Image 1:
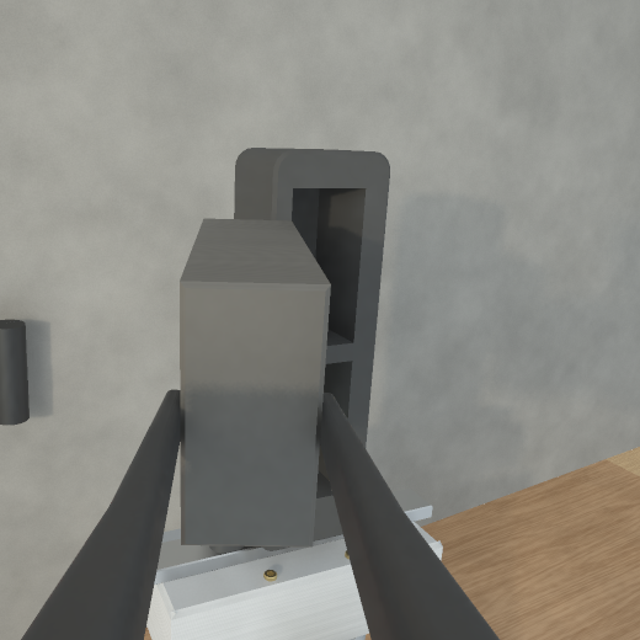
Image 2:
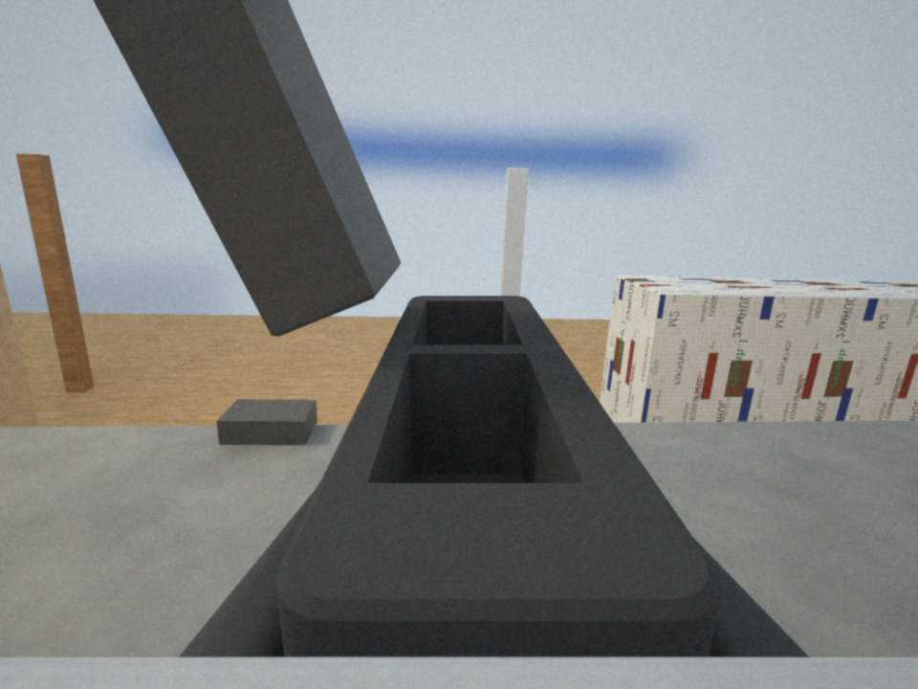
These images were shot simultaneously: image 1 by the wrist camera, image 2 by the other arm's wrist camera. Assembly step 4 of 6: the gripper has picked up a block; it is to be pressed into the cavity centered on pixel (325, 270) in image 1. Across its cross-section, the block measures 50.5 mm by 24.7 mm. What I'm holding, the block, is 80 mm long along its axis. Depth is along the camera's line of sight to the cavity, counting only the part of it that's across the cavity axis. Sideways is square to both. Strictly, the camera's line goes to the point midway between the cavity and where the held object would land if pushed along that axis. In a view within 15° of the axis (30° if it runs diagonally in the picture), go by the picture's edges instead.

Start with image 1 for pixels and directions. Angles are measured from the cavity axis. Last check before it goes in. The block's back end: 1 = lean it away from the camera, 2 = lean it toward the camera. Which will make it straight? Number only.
1
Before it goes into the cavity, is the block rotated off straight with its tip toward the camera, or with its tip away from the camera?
It's rotated with its tip away from the camera.
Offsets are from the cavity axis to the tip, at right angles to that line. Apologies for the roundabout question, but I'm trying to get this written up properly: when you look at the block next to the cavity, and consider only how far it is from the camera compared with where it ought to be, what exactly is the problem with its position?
It's too close to the camera
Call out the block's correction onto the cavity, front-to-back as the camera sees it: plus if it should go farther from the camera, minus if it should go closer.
+24 mm
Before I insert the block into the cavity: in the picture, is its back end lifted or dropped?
Dropped
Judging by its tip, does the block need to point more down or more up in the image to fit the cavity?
down
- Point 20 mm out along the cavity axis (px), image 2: (466, 247)
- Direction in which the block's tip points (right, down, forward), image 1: [-0.01, -0.30, 0.95]
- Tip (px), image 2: (349, 295)
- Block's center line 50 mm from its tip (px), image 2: (257, 102)
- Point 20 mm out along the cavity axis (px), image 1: (358, 283)
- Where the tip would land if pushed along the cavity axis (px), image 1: (235, 299)
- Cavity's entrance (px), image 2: (465, 319)
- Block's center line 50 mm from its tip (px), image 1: (248, 364)
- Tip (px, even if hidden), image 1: (245, 305)
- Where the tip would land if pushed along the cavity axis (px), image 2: (351, 325)
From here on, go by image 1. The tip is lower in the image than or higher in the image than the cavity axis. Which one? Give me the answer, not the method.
Lower
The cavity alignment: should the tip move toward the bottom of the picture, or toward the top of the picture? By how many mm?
Up, 20 mm
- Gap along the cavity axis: 8 mm
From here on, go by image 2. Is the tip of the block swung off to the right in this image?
Yes.
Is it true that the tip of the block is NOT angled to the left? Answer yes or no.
yes
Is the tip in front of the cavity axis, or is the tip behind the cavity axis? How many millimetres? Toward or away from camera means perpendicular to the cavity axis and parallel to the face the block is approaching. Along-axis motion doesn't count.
In front, 4 mm
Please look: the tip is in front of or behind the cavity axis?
In front
